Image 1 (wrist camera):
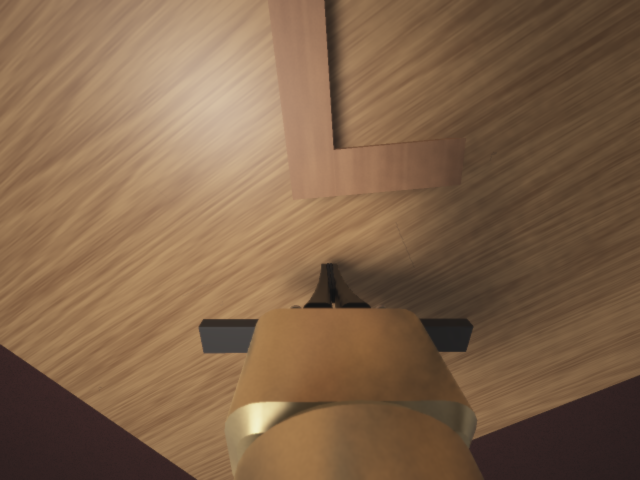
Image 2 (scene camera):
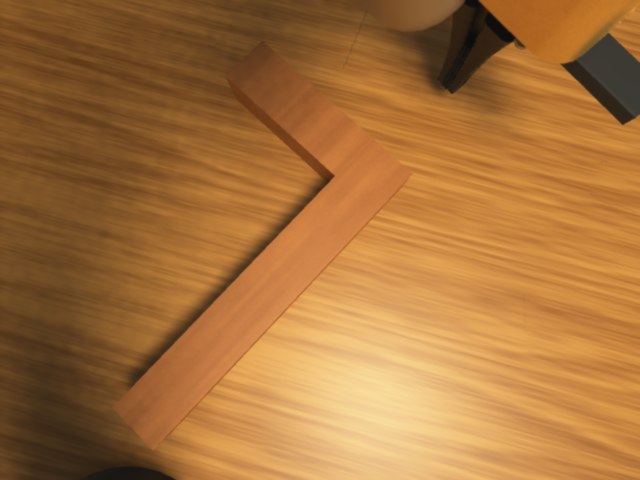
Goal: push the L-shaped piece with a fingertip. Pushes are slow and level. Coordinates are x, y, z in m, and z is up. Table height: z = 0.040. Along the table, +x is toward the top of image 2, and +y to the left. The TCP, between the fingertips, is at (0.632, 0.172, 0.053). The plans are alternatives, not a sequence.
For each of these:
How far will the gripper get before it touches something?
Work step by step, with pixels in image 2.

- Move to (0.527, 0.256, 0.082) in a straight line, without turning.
Path of the gripper's tip: (451, 81) to (260, 309)
Height above the table: 0.013 m to 0.042 m
Nothing is in the way.
Answer: All the way

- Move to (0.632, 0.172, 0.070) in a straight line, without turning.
Path of the gripper's tip: (451, 81) to (464, 60)
Height above the table: 0.013 m to 0.030 m
Nothing is in the way.
Answer: All the way
